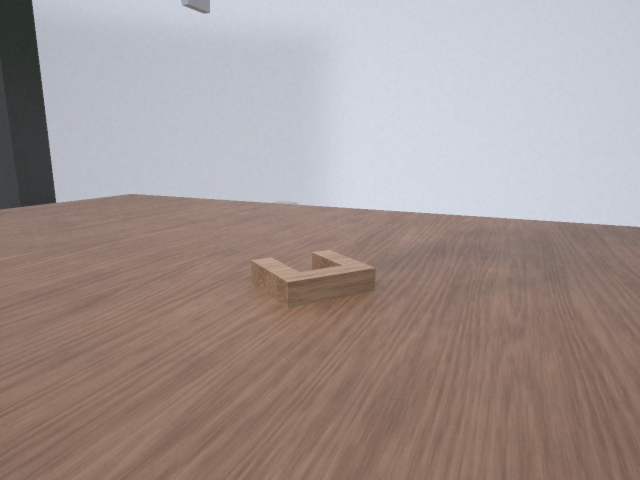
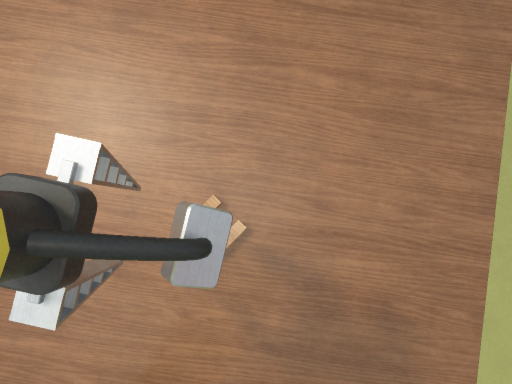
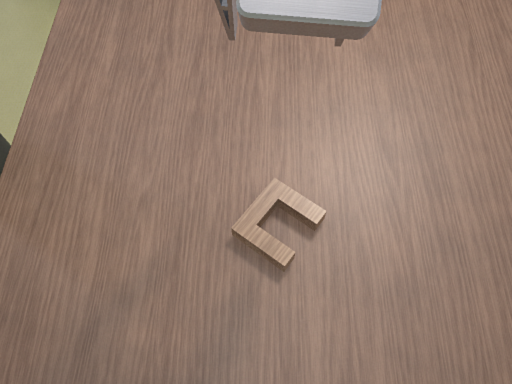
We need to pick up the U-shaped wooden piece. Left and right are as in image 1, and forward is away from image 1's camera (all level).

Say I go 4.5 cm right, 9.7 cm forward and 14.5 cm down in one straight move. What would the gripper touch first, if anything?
Nothing
